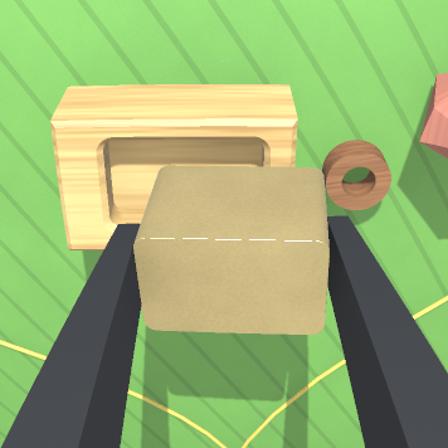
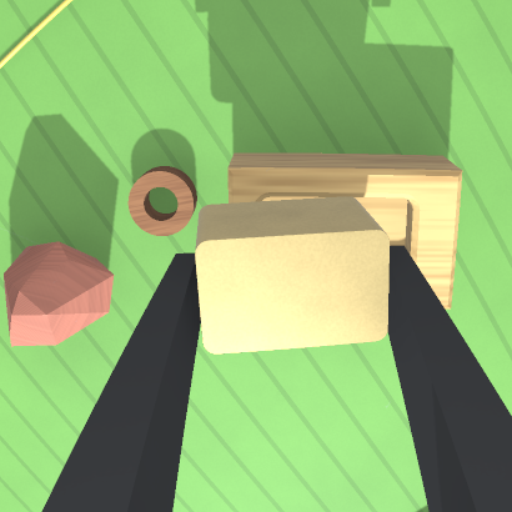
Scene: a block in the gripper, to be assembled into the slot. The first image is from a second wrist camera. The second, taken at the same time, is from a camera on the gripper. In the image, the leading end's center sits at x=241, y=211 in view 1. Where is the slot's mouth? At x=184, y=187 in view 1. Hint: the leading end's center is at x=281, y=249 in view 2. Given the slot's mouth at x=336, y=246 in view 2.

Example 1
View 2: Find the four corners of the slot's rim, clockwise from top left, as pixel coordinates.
x=258, y=198, x=414, y=199, x=408, y=292, x=259, y=292

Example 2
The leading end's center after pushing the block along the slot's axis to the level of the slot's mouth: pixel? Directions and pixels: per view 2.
x=281, y=239

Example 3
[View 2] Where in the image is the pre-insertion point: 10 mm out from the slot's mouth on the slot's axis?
x=338, y=256

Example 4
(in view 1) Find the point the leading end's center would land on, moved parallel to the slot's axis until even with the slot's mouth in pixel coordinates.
x=240, y=193

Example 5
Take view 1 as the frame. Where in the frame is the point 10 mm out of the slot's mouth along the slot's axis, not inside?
x=182, y=204

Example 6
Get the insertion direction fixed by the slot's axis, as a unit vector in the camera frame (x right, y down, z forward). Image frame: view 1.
[-0.03, -0.56, 0.83]

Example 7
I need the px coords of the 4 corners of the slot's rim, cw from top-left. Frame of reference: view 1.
x=101, y=142, x=265, y=141, x=261, y=229, x=109, y=229

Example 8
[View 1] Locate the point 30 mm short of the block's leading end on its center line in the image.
x=233, y=271

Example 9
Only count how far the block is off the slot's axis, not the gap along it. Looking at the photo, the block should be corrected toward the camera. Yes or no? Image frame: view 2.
No

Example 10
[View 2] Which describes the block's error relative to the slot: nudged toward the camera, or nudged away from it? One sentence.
It's nudged toward the camera.

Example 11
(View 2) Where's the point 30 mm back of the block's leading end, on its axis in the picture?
x=292, y=283

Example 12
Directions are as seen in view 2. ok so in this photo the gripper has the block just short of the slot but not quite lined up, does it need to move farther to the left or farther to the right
farther to the right

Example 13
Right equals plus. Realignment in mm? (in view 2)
17 mm

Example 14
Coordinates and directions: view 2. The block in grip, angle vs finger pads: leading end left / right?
Left

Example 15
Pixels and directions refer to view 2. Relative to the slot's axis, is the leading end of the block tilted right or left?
Left

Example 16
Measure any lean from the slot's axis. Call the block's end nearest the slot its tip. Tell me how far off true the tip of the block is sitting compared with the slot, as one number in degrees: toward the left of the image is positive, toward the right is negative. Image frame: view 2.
5°

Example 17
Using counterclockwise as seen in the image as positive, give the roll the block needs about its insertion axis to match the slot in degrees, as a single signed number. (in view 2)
-2

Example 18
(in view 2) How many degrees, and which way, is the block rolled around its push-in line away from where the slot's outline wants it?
2° counterclockwise.

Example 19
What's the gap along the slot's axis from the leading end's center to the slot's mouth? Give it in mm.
11 mm
